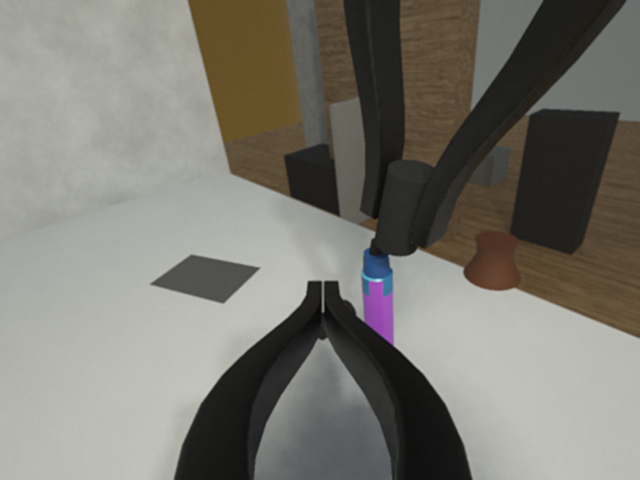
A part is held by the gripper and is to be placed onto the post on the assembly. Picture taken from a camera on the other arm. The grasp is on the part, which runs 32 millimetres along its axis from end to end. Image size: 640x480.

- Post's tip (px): x=375, y=239
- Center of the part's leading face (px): x=395, y=242
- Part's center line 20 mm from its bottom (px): x=406, y=200
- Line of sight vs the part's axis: 53 degrees
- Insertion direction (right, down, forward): [0.11, 0.87, 0.48]
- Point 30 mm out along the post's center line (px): x=372, y=174
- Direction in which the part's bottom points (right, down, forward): [-0.06, 0.78, 0.62]
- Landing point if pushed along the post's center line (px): x=395, y=251
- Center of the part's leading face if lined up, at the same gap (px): x=374, y=231

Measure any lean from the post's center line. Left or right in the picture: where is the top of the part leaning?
Right

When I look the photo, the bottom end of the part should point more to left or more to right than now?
right

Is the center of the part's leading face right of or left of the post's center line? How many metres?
0.008 m right

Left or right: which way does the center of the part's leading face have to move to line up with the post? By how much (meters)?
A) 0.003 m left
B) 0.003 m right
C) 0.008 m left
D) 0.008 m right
C

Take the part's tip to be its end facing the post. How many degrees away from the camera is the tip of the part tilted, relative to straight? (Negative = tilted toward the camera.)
8°

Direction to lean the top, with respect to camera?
Away from the camera.

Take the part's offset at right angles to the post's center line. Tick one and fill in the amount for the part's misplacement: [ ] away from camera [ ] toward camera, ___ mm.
Toward camera, 10 mm

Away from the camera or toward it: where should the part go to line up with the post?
Away from it
